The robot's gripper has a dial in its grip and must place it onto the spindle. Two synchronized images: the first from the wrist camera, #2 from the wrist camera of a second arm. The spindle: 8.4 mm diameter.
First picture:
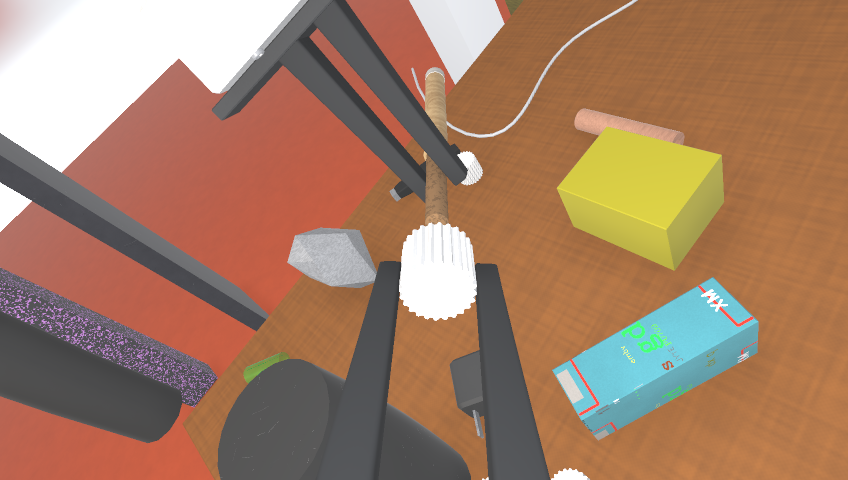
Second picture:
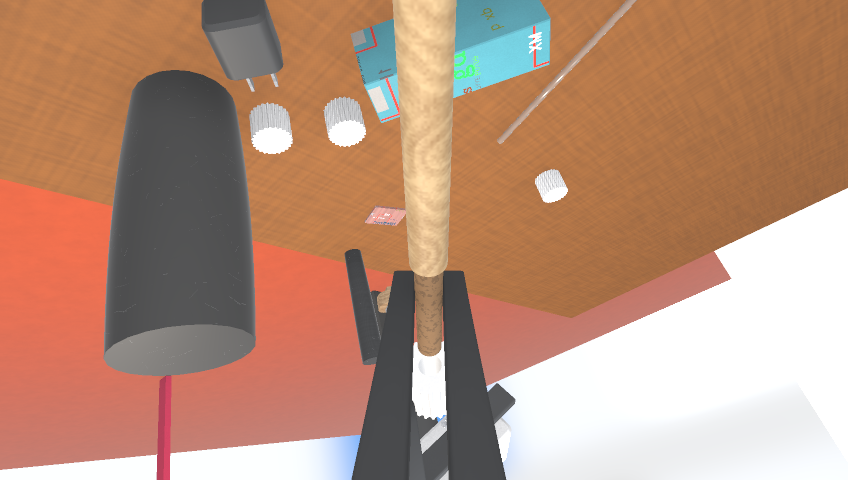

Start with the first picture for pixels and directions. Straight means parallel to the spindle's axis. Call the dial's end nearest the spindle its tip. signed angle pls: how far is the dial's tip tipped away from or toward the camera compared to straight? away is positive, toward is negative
+5°
